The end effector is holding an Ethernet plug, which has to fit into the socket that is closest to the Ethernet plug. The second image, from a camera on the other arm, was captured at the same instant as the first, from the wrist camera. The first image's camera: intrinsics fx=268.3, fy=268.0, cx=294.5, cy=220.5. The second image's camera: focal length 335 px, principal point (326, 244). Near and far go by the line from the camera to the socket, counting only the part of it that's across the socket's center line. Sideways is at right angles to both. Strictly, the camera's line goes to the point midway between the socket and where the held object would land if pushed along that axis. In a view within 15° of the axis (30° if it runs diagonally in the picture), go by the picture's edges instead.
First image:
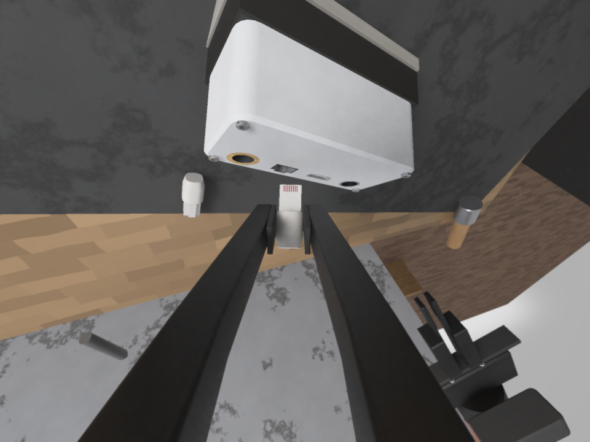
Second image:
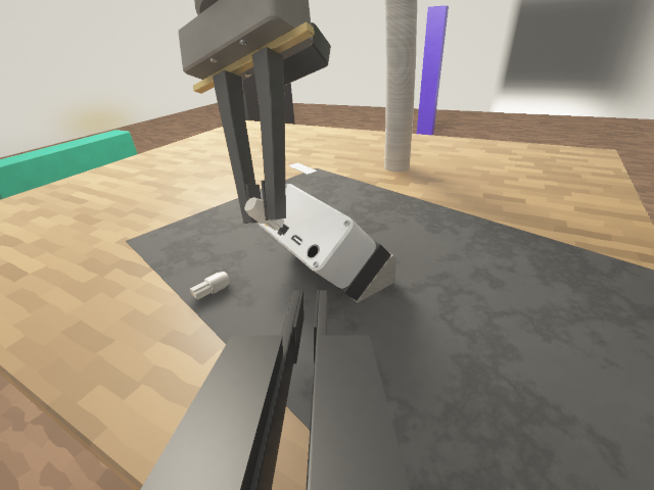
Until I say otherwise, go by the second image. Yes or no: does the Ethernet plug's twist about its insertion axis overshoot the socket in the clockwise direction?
No
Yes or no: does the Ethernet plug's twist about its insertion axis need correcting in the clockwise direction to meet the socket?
Yes
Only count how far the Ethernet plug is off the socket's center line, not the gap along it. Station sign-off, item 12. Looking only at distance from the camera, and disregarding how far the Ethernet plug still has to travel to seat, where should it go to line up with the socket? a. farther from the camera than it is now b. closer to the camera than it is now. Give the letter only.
a
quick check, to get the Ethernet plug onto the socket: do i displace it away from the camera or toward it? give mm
away from the camera, 4.0 mm
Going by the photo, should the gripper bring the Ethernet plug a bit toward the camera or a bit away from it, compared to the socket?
A bit away from the camera, 4.0 mm.
